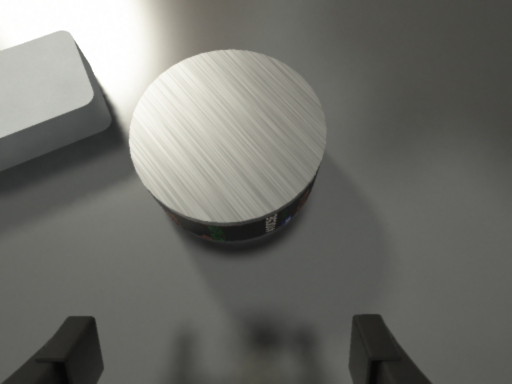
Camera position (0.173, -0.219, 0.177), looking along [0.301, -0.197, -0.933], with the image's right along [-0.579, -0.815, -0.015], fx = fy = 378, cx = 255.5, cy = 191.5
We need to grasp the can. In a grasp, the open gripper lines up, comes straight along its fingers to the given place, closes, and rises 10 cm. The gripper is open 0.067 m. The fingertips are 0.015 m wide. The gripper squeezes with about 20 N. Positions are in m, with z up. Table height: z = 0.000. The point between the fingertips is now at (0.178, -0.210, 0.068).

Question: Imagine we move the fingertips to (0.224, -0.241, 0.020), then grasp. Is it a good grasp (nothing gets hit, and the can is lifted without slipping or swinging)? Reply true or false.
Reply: false

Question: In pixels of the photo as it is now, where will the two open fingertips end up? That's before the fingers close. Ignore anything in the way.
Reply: (159, 206) and (311, 205)

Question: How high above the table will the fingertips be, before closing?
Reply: 0.020 m

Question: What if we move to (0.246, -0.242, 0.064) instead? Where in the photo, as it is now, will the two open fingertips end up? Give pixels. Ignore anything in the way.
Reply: (100, 116) and (291, 113)
